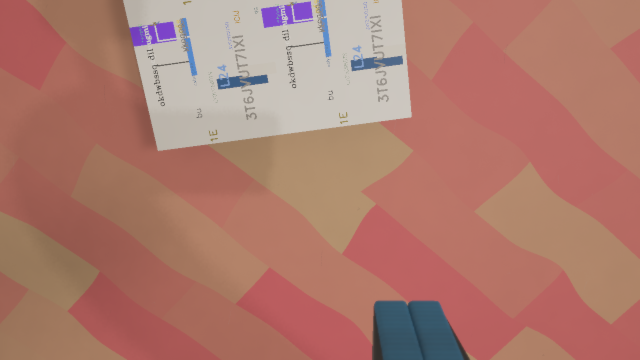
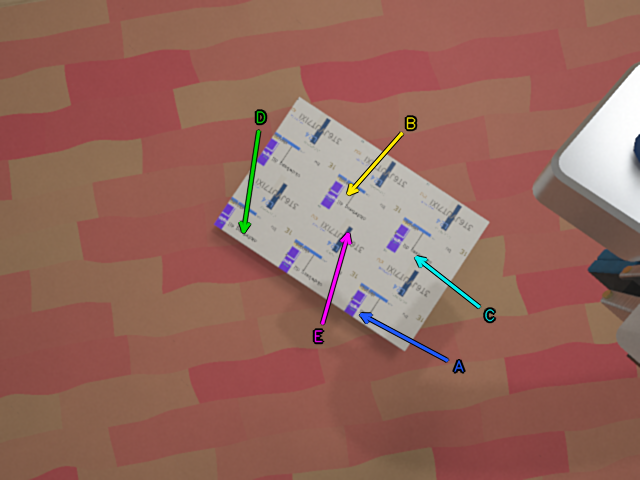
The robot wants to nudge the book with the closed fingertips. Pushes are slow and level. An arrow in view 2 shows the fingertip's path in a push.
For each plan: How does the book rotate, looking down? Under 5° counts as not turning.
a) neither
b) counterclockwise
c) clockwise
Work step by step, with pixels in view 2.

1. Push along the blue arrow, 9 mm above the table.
Center of mass: [350, 223]
Path: [446, 360] to [361, 314]
Looking along the push, its line passes 72 mm left of the center of mass.
Pushing on the left turns it clockwise.
Answer: c
